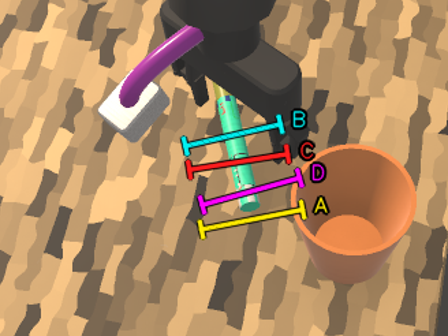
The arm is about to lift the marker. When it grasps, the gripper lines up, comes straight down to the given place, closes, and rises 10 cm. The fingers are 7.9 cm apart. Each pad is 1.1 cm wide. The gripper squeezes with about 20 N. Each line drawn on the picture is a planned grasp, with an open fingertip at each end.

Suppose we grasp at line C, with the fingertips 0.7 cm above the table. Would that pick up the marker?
Yes
